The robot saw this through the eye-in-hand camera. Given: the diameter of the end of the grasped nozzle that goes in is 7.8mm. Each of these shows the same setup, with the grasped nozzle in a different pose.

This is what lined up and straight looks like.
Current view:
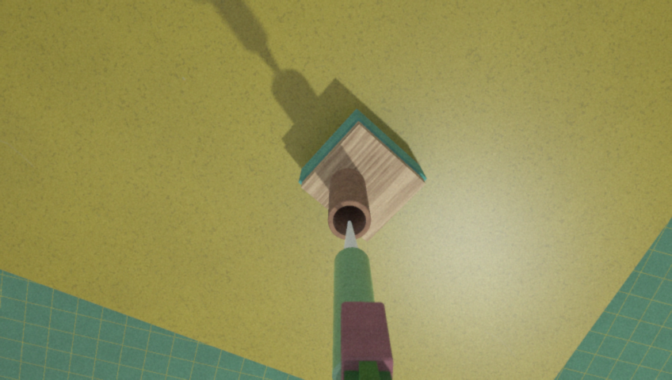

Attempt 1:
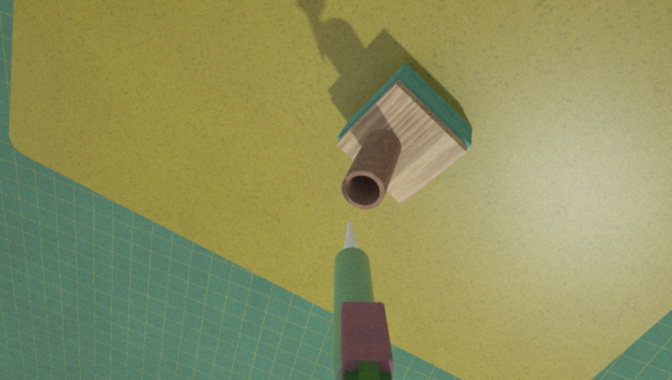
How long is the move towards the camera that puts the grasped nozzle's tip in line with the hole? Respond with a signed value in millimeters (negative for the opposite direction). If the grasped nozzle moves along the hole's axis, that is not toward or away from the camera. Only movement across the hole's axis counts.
16
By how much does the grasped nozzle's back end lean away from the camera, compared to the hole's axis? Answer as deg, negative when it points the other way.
-14
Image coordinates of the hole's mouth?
[362, 190]

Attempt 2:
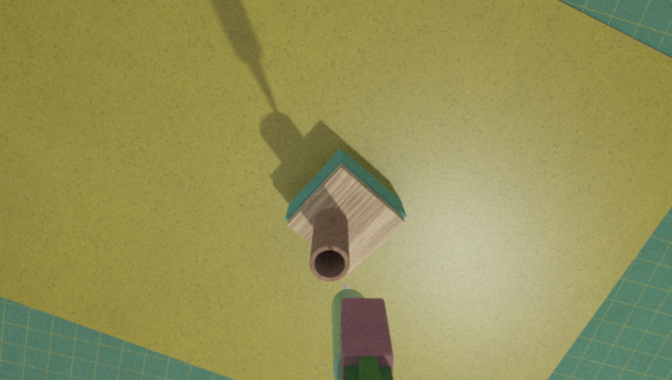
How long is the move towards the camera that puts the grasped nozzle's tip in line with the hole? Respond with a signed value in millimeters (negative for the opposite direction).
3
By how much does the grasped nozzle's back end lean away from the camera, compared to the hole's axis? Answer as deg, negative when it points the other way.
-18
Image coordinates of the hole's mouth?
[329, 264]

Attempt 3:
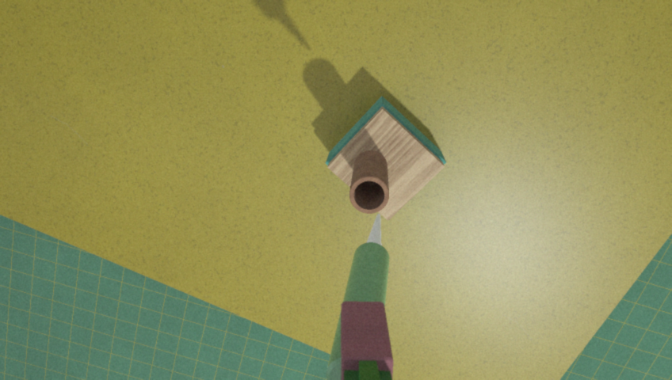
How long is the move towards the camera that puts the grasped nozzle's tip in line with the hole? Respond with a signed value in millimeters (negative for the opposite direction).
0
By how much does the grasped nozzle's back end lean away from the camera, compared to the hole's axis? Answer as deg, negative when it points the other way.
2
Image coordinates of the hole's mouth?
[369, 195]

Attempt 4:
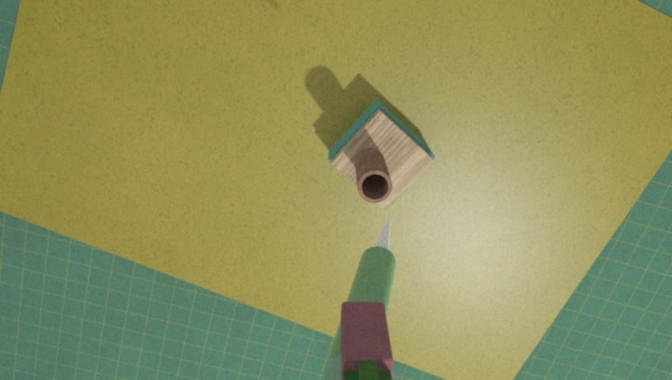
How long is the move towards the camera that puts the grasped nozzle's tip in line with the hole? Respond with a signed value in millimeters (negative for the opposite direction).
-5
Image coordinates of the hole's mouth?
[375, 186]

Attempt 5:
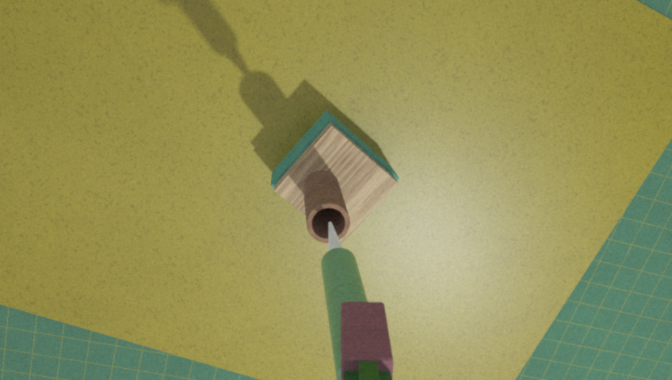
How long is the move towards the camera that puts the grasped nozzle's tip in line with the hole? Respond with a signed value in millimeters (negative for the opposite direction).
0
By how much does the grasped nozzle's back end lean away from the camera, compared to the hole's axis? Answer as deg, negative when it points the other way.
0
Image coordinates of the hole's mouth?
[328, 223]

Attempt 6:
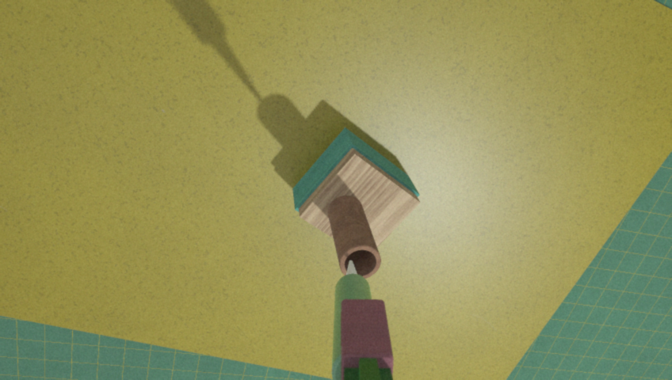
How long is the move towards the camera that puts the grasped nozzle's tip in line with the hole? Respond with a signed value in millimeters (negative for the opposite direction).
-4
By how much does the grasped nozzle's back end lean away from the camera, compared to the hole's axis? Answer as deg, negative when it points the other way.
-21
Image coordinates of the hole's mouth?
[360, 263]

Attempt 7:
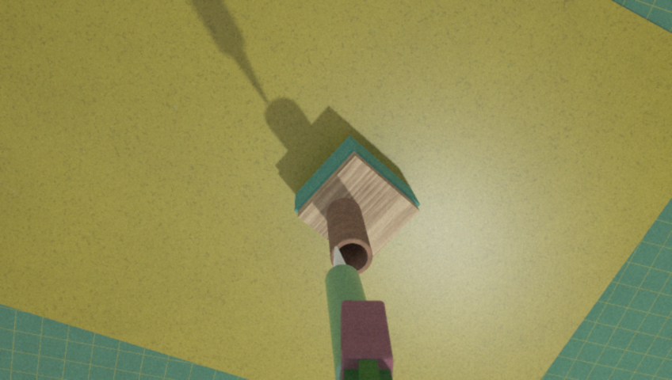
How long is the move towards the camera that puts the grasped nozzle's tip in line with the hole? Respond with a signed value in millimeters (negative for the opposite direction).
-7
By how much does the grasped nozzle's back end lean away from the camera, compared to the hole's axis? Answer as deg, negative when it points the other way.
-9
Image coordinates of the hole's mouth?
[351, 257]
